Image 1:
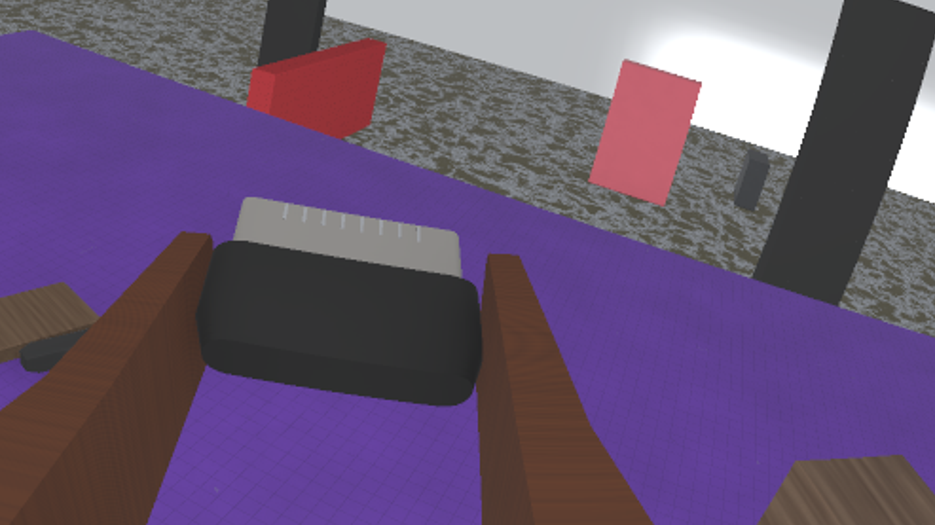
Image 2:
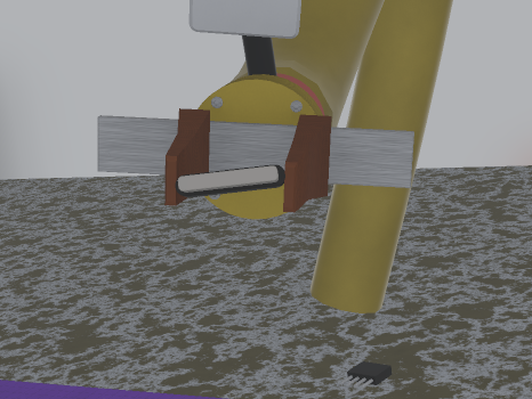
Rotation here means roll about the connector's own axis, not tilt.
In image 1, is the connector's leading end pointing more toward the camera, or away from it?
Away
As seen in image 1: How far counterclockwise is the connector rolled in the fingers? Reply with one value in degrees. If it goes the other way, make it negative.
-10
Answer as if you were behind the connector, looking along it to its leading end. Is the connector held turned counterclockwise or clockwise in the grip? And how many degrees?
10° clockwise
